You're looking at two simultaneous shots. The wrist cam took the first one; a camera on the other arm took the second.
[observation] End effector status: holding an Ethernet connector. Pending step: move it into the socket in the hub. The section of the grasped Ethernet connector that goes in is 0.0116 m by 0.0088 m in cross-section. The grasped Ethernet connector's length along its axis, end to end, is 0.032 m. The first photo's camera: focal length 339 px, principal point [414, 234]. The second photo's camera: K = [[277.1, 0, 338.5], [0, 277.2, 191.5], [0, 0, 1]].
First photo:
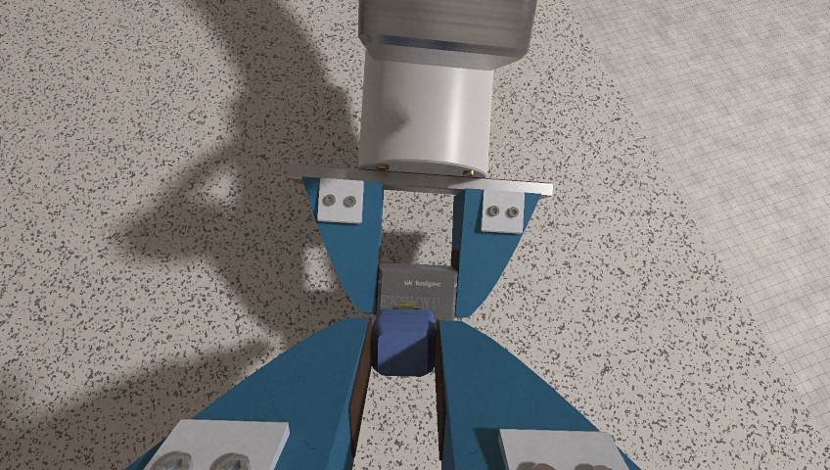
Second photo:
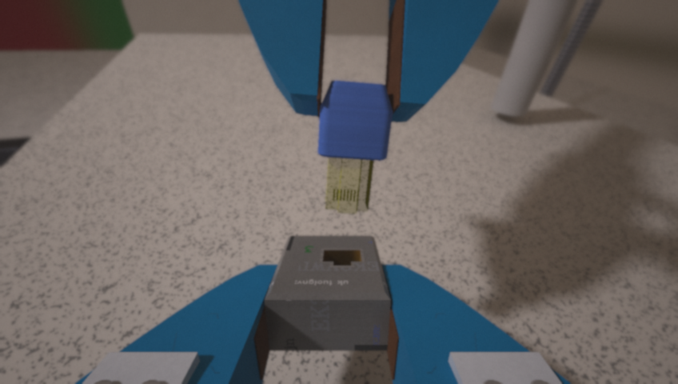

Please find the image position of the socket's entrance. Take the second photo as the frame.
[342, 255]
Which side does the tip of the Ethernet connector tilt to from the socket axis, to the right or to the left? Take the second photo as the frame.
Left
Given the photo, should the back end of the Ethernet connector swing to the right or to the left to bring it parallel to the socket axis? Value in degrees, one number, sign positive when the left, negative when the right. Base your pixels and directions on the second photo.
4
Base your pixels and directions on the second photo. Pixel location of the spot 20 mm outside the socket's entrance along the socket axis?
[342, 196]
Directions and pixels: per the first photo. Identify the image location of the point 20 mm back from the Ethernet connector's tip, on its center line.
[404, 338]
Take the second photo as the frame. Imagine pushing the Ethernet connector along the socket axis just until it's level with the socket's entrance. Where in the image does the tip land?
[345, 264]
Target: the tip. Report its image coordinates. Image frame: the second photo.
[346, 206]
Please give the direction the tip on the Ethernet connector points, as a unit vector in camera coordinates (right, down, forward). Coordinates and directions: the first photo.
[0.01, -0.05, 1.00]
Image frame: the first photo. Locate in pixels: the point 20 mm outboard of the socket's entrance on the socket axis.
[408, 333]
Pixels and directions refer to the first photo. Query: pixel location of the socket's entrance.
[406, 316]
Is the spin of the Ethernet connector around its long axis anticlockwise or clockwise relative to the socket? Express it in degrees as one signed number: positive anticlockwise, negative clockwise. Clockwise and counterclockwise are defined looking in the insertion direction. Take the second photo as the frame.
2
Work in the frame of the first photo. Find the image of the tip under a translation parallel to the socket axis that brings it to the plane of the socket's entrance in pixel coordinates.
[404, 304]
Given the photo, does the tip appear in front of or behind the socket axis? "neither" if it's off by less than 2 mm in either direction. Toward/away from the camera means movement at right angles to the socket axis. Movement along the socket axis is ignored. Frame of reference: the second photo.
In front
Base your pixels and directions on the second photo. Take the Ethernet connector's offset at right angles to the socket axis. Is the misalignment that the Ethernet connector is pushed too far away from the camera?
No
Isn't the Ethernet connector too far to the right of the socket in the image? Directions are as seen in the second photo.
Yes
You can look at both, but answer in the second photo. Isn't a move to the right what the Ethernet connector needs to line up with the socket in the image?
No
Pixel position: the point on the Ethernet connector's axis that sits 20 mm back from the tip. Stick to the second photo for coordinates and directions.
[352, 134]
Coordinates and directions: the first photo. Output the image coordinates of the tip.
[406, 318]
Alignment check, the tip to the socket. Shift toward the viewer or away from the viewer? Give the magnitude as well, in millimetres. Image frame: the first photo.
5.0 mm away
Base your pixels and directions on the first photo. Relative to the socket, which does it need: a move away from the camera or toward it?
away
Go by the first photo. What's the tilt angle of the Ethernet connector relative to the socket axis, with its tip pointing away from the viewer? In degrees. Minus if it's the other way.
1
